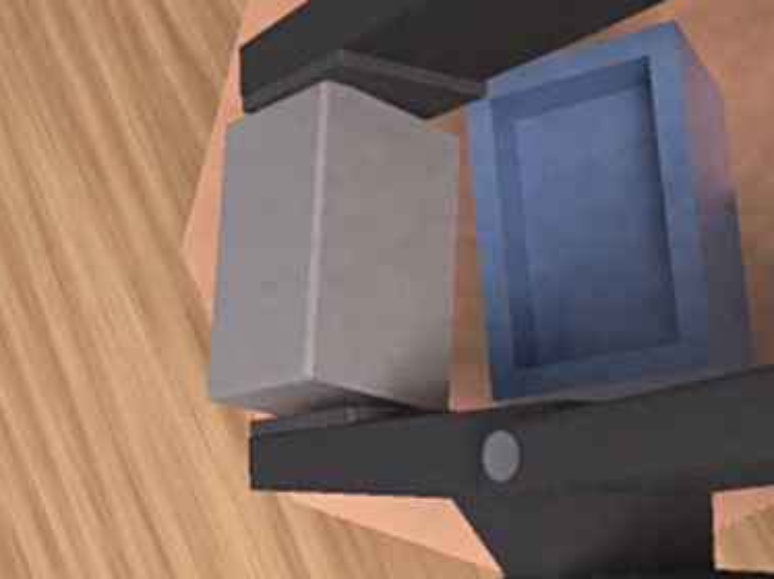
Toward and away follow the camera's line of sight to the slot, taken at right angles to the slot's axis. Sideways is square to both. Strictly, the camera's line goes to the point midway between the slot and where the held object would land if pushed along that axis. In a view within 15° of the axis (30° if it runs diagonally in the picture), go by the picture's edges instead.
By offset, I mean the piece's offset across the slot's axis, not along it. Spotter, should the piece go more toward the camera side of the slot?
Yes
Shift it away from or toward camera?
Toward
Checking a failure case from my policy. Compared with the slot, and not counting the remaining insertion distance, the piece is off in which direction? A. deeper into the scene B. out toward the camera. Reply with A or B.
A
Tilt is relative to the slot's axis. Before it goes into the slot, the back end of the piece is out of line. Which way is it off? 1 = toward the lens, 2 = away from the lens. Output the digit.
2
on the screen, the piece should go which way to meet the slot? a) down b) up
b
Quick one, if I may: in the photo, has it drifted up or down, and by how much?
Down, 20 mm
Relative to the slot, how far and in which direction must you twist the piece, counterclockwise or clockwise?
Twist it 4° counterclockwise.
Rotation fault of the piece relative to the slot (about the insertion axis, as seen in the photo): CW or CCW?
CW
